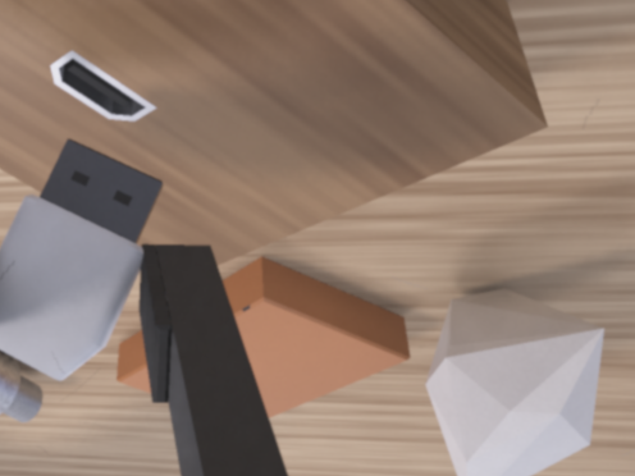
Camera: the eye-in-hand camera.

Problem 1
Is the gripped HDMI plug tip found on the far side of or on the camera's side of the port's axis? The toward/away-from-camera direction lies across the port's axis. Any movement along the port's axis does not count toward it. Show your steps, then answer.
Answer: Tip at (116,161), port at (98,90)
Gap along the axis ≈ 12.9 mm
Pushed straight in, it lands at (122,89)
Its miss has a component of 3.0 px towards the camera
Scale that way ≈ 4.49 px/mm
Offset = 3.0 / 4.49 = 0.7 mm
Answer: Camera's side
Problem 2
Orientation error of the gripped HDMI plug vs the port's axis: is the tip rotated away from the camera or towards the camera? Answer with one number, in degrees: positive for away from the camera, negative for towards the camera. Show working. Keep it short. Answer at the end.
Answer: If it were straight, the gripped HDMI plug would be seen about 54° from end-on
It's seen about 83° from end-on
Its rear end leans 83 - 54 = 29° away from the camera, so its tip points towards the camera
Answer: -29
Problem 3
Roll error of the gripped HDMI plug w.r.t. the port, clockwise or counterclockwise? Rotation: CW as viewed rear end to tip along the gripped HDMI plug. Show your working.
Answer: Across its tip, its midline runs from (70,140) to (164,183)
Matched to the port, that would run from (77,139) to (153,183)
So it's rolled about 41° counterclockwise
Answer: Counterclockwise
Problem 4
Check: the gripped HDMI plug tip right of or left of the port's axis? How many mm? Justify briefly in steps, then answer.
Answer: Tip at (116,161), port at (98,90)
Gap along the axis ≈ 12.9 mm
Pushed straight in, it lands at (122,89)
Its miss has a component of 23.7 px right
Scale that way ≈ 6.91 px/mm
Offset = 23.7 / 6.91 = 3.4 mm
Answer: Right, 3.4 mm
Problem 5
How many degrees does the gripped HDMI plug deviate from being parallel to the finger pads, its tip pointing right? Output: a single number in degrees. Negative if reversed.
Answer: 25
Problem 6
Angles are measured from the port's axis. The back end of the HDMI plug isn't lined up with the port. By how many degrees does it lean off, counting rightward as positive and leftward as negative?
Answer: -20°
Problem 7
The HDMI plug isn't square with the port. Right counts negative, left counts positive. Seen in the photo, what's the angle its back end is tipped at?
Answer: 20°
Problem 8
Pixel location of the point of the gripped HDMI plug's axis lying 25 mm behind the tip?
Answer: (34,335)
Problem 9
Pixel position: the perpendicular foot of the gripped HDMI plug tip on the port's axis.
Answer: (90,162)
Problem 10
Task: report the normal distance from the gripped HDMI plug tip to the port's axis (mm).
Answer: 3.5 mm
